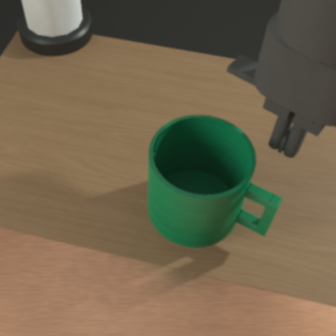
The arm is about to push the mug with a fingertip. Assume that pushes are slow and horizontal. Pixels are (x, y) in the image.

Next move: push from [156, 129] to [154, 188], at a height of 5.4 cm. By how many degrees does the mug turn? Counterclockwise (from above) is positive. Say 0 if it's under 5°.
45
